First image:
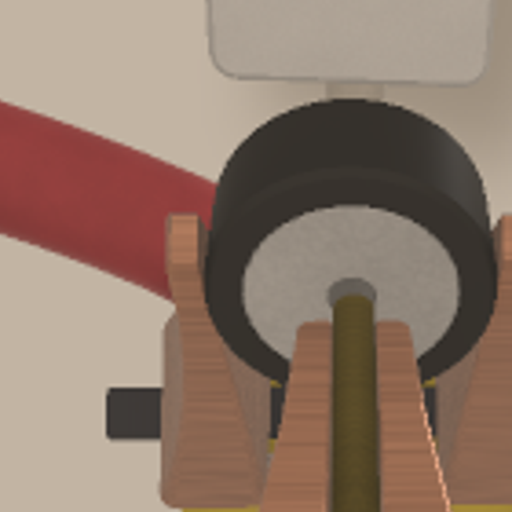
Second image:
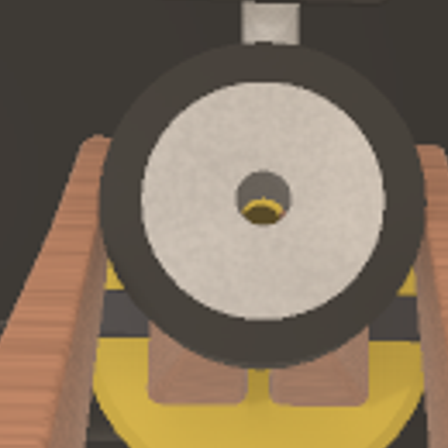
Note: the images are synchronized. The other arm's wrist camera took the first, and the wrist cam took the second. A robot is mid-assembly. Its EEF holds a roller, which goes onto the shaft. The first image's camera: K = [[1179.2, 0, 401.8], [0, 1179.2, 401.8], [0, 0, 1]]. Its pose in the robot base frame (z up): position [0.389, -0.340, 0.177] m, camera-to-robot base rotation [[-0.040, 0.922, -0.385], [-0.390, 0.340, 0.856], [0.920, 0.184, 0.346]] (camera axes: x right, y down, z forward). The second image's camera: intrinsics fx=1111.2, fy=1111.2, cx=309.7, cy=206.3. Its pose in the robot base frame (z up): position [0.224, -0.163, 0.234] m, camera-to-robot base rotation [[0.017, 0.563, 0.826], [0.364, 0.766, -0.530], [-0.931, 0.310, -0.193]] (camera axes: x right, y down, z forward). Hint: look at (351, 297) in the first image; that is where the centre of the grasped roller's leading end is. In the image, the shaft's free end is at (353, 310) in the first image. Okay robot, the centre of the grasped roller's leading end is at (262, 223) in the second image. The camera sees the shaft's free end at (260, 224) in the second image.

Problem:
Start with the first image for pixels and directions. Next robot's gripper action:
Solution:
It's lined up and straight, so push it straight on.
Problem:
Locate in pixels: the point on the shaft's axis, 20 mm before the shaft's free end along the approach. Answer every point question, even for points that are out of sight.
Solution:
(352, 205)
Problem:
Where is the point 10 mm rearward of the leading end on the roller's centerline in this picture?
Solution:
(351, 243)
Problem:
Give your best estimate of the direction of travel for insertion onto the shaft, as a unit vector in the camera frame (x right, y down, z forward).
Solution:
[0.03, 0.69, -0.72]
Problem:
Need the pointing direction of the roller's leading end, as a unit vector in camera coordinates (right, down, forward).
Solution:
[0.03, 0.69, -0.72]
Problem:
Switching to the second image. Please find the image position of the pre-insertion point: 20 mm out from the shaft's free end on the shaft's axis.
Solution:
(261, 189)
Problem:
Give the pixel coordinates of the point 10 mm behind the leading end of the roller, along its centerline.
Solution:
(263, 206)
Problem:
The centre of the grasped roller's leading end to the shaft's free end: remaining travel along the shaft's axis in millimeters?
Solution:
2.7 mm
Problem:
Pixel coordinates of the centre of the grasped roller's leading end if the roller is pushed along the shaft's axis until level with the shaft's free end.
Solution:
(262, 227)
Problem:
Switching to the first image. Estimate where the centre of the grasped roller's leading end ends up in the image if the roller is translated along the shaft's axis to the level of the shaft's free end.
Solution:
(351, 312)
